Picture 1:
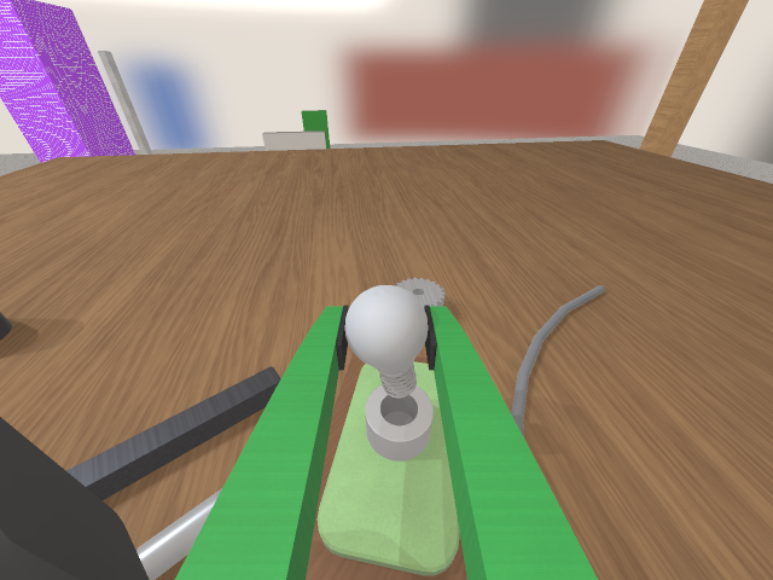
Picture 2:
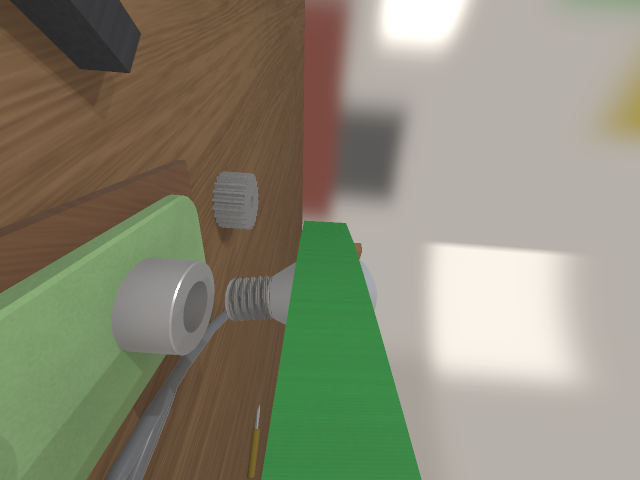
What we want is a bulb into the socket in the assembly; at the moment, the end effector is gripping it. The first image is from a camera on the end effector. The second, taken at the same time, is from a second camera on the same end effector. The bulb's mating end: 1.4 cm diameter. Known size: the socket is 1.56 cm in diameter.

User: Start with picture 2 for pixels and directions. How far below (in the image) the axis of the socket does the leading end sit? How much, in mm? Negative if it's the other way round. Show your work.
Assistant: Leading end at [233, 299], socket at [196, 306]
Gap along the axis ≈ 10.3 mm
Pushed straight in, it lands at [201, 296]
Its miss has a component of 9.8 px up in the image
Scale that way ≈ 3.31 px/mm
Offset = 9.8 / 3.31 = 3.0 mm
Final answer: -3.0
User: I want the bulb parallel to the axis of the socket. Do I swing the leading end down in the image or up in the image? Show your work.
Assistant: Leading end at [233, 299]
30 mm back along its center line: [326, 294]
If it were straight, that would be at [326, 306]
The difference has a component of 11.4 px up in the image
At about 3.23 px/mm, that's 11.4 / 3.23 = 3.5 mm
Its tail end leans asin(3.5 / 30) = 7° that way, so its leading end points down in the image
Final answer: up
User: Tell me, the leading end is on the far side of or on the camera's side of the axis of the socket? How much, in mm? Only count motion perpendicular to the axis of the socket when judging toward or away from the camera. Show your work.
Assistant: Picture 2: leading end at [233, 299], socket at [196, 306]
Picture 1: leading end at [399, 384], socket at [399, 408]
Let g be the gap along the axis, d the offset away from picture 2's camera, and s the offset downward in picture 2
s ≈ -3.0 mm
In picture 2 it looks 10.4 mm out along the axis: 0.92 g + 0.39 d + 0.01 s = 10.4
In picture 1 it looks 0.0 mm across the axis (right is positive): 0.76 d + 0.65 s = 0.0
Solving: g = 10.2 mm, d = 2.6 mm
Final answer: far side, 2.6 mm
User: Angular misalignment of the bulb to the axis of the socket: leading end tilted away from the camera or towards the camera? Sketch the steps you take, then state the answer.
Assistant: If it were straight, the bulb would be seen about 73° from end-on
It's seen about 66° from end-on
Its tail end leans 73 - 66 = 7° towards the camera, so its leading end points away from the camera
Final answer: away
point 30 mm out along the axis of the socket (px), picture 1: [401, 357]
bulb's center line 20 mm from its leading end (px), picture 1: [391, 348]
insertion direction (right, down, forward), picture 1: [0.00, 0.81, 0.58]
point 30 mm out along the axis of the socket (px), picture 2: [293, 313]
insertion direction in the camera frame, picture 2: [-1.00, -0.08, -0.01]
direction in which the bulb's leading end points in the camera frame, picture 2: [-0.99, 0.07, 0.08]
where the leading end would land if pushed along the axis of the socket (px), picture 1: [399, 399]
